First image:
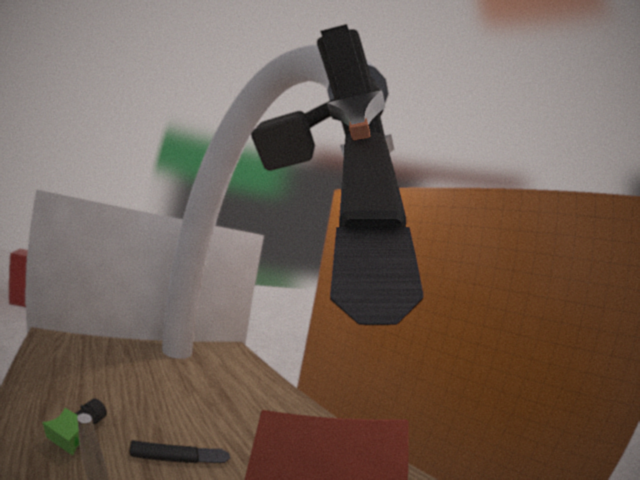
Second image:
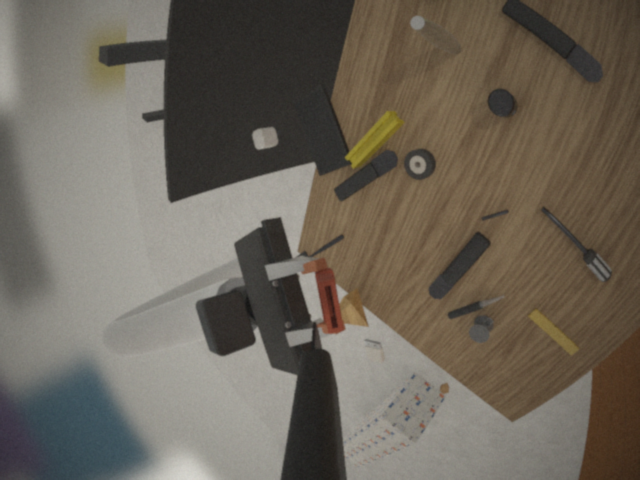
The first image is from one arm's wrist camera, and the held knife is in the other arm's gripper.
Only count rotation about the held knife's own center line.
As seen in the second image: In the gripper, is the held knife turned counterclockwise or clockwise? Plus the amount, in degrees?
counterclockwise, 12°
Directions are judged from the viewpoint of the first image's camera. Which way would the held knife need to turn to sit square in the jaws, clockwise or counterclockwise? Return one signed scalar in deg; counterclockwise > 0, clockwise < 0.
12
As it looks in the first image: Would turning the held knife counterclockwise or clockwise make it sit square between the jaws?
counterclockwise
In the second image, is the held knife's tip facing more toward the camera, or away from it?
away
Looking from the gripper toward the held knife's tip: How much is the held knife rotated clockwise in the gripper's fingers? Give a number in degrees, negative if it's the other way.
-12
